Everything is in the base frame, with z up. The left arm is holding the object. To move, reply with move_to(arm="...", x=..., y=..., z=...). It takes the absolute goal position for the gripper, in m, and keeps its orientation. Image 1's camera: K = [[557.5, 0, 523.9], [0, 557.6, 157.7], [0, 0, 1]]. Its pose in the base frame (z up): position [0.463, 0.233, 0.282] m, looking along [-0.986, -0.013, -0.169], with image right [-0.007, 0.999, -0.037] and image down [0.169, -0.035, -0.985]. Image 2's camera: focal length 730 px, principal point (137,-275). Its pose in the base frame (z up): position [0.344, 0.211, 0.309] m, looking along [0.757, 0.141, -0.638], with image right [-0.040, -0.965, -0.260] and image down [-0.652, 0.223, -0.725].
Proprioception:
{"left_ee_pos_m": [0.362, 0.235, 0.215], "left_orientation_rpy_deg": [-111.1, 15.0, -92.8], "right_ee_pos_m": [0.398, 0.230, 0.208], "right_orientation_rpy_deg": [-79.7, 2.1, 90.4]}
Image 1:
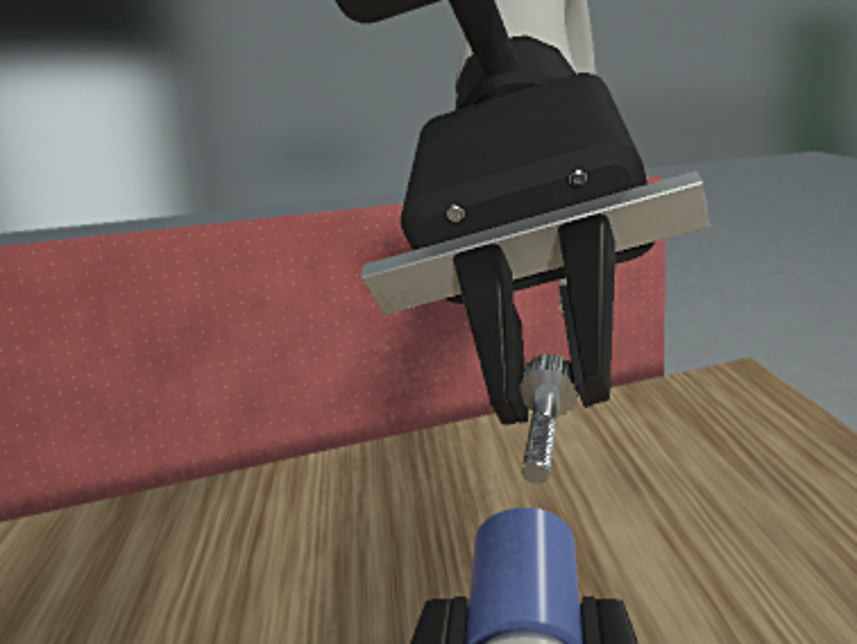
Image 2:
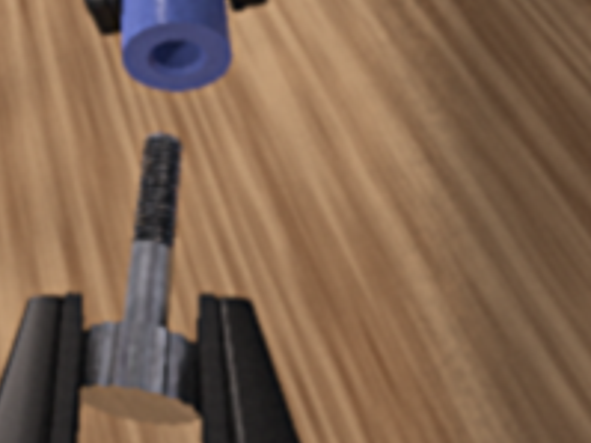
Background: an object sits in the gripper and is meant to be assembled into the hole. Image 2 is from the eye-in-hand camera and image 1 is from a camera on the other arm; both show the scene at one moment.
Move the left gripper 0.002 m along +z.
move_to(arm="left", x=0.362, y=0.235, z=0.217)
